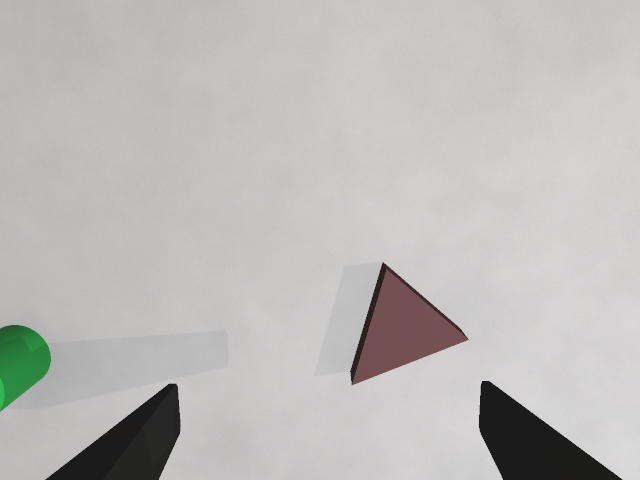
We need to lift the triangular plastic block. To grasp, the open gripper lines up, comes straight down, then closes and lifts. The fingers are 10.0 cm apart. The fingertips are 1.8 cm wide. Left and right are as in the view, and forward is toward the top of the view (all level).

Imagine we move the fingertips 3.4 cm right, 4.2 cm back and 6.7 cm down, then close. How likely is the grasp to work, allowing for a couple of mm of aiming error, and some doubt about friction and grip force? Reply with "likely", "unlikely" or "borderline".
unlikely

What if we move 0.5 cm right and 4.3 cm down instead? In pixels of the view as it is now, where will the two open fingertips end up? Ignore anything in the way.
(221, 353) and (458, 351)

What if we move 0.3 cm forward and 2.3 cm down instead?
(197, 367) and (460, 365)
